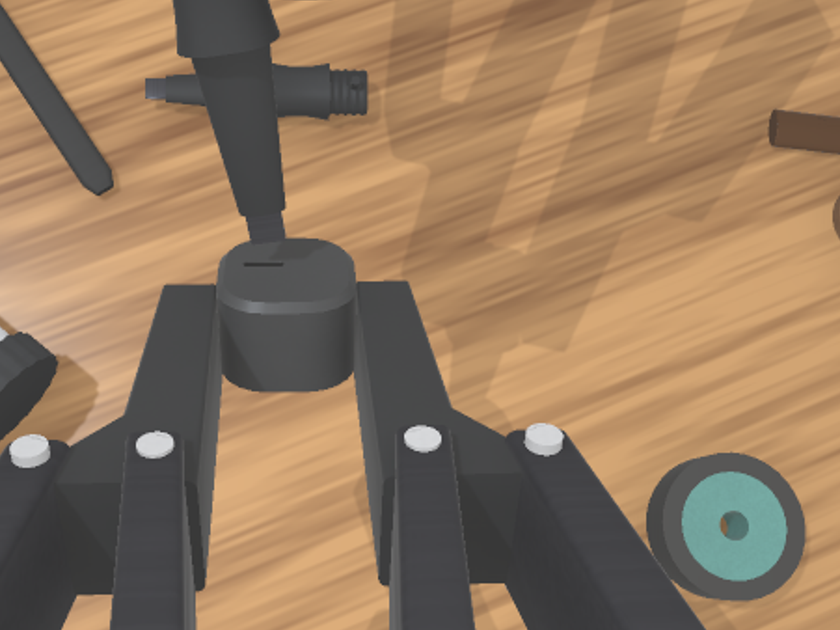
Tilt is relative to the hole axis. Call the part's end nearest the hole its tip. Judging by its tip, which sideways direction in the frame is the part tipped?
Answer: Right
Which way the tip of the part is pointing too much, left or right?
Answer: It points too much to the right.
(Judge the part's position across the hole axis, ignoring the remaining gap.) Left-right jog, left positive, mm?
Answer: 1.0 mm
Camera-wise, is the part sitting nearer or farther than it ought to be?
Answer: nearer
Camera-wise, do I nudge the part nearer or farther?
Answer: farther
